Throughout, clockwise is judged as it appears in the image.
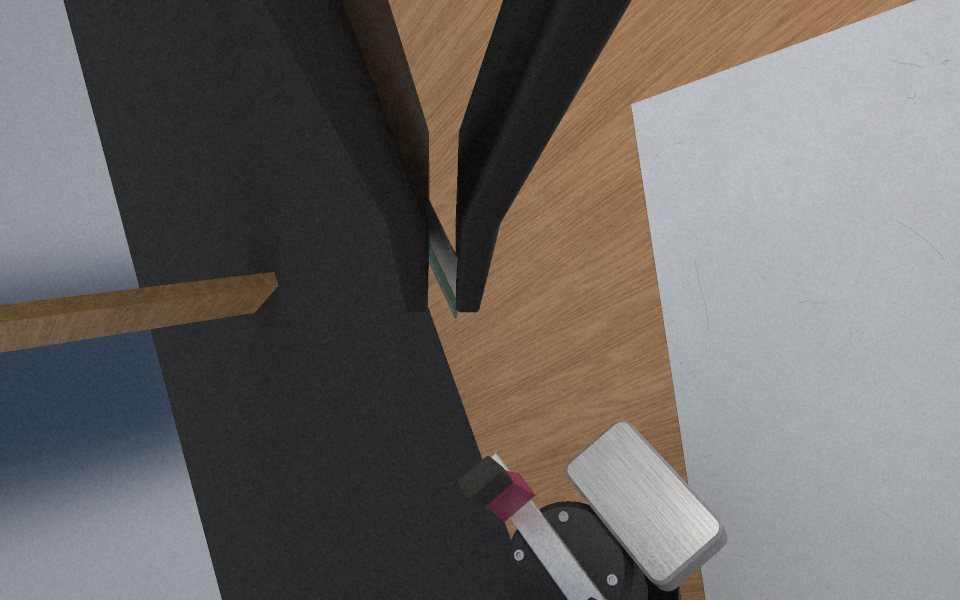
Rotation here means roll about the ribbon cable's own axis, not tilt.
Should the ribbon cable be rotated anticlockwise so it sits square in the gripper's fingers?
No
